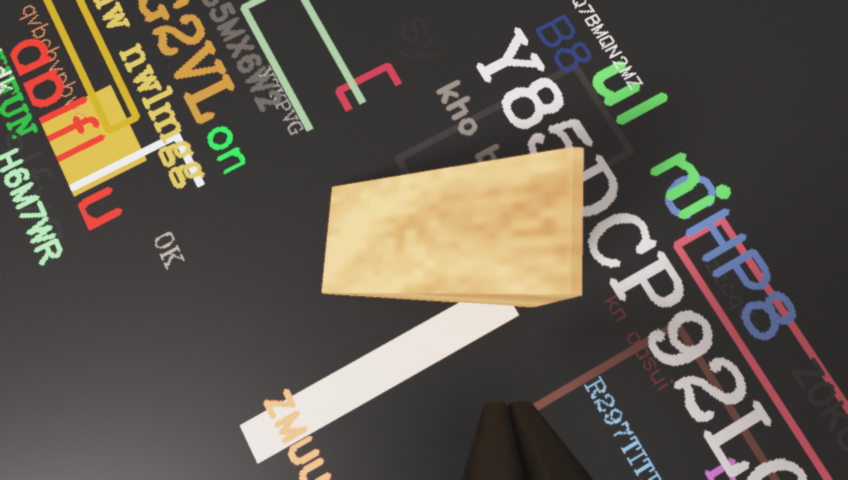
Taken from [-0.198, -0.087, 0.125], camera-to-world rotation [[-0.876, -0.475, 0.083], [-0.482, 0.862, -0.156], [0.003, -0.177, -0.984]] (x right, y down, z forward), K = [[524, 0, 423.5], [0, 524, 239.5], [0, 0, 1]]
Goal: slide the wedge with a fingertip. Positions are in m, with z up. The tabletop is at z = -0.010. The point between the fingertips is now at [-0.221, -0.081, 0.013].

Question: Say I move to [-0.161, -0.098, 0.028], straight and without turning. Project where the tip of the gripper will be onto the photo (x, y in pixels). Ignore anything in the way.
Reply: [276, 187]

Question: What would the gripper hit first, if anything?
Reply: Nothing

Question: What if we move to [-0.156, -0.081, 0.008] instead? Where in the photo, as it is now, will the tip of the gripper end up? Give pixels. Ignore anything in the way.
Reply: [245, 265]
